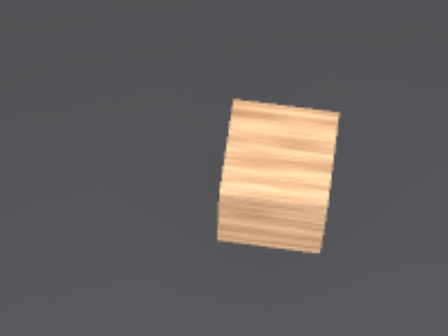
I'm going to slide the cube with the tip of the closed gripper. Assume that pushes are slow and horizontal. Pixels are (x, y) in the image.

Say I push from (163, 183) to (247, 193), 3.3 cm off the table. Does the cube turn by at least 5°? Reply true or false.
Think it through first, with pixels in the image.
In the image, it goes mostly right.
The center of mass is at (277, 177). Projected to the push's height, it's at (279, 158).
The push's line passes below the center of mass.
Pushing right, below the center of mass, turns it counterclockwise.
Answer: true
